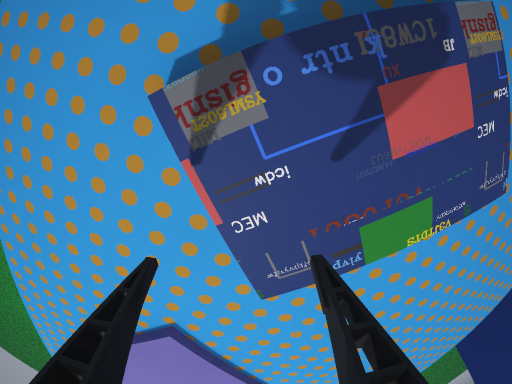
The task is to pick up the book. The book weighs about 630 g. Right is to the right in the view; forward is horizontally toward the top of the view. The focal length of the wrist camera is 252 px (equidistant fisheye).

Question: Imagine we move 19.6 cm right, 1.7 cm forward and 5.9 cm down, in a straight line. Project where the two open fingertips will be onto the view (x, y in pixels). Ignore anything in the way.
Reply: [457, 174] and [500, 174]

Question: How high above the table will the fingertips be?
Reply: 0.6 cm

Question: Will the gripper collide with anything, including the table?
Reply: Yes.

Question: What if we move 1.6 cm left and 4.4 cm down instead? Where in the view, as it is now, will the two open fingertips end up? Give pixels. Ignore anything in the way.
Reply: [155, 209] and [266, 207]

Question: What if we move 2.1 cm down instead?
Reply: [170, 233] and [301, 230]
